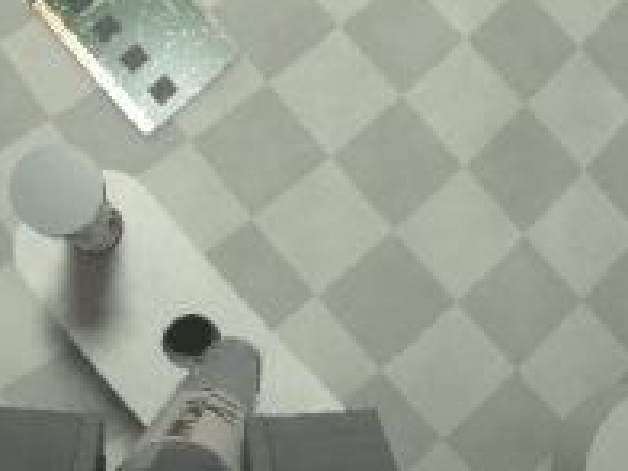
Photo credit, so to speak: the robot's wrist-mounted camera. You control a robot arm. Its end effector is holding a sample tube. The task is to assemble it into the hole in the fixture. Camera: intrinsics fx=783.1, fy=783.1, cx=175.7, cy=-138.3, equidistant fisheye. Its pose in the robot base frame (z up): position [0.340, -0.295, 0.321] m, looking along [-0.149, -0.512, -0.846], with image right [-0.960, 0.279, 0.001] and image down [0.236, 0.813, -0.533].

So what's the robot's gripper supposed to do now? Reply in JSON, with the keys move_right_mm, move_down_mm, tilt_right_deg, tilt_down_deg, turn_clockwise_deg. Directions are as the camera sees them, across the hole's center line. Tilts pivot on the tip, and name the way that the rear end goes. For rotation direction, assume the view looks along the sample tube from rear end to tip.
{"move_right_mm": -7.0, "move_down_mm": -3.8, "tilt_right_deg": 7, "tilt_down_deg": -5, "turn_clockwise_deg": 0}
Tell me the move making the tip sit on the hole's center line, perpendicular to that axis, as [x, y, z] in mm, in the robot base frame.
[5.7, -5.6, 0.0]
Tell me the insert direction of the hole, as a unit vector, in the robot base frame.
[0.00, 0.00, -1.00]
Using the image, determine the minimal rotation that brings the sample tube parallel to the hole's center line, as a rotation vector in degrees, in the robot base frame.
[2, -9, 0]
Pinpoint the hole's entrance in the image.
(191, 342)
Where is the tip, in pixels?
(231, 365)
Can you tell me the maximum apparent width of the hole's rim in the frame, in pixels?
59 px
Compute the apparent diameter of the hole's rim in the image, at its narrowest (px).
55 px
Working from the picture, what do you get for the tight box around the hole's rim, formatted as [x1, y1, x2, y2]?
[162, 314, 221, 369]
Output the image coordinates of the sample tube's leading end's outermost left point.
(202, 365)
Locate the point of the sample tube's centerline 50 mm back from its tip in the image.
(206, 423)
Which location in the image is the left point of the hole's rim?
(162, 342)
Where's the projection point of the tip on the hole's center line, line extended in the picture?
(194, 347)
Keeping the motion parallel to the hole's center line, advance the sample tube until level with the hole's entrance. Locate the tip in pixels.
(224, 358)
